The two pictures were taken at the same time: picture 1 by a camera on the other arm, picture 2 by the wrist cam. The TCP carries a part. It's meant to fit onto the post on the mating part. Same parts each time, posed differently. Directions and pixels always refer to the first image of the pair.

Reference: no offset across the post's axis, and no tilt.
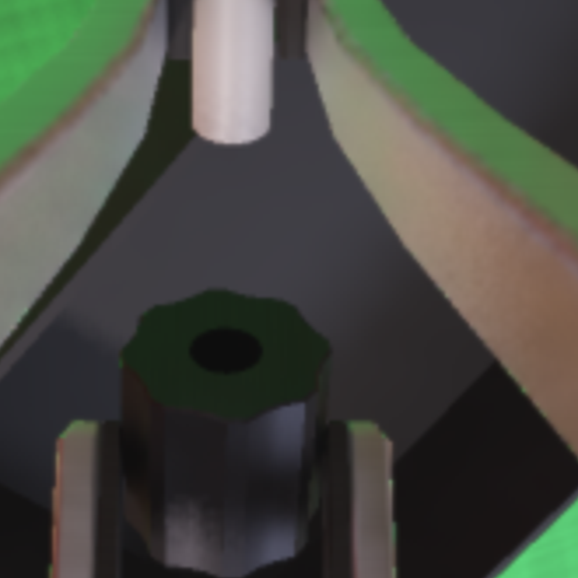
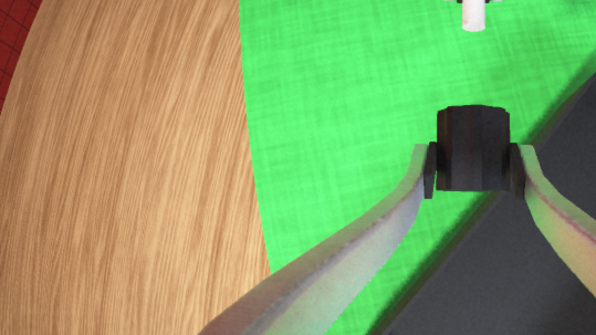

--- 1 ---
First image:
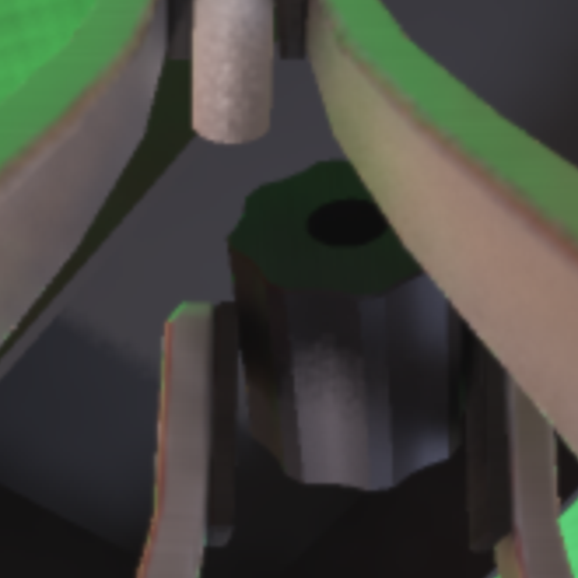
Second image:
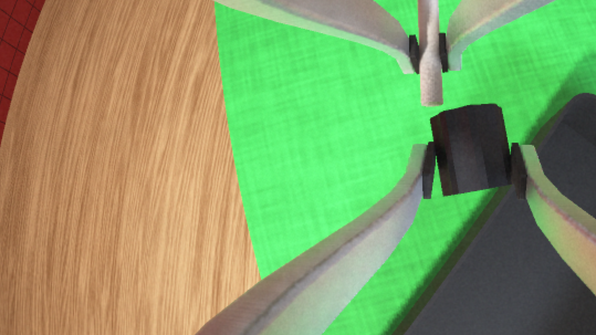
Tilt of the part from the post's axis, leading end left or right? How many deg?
6.8 degrees left
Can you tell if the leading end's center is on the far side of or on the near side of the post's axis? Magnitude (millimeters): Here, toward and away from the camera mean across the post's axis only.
7 mm to the near side
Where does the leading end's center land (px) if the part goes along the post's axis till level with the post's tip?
[351, 174]
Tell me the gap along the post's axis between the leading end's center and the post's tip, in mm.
5
